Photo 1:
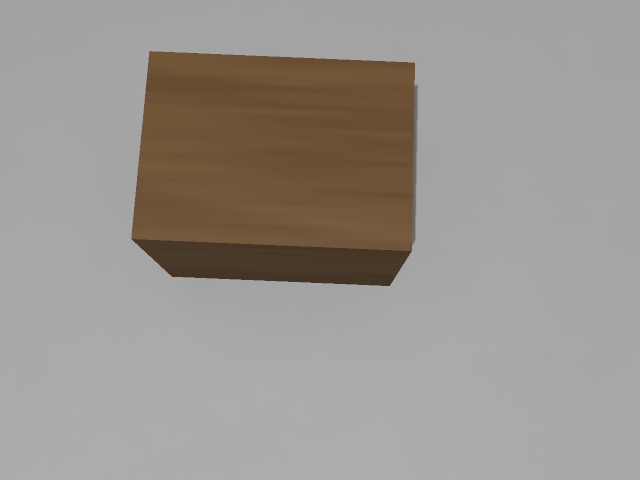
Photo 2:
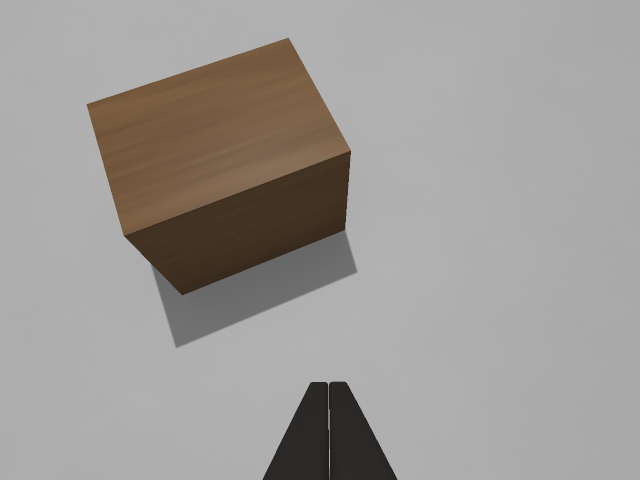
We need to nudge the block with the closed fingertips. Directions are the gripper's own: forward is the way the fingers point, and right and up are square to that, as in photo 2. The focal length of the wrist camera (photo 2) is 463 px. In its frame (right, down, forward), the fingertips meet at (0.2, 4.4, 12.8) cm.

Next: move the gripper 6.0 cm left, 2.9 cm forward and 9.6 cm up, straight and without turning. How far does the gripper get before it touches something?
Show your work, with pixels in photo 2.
Path of the gripper's tip: (328, 398) to (104, 37)
Height above the table: 5.3 cm to 9.5 cm
Nothing is in the way.
Answer: All the way
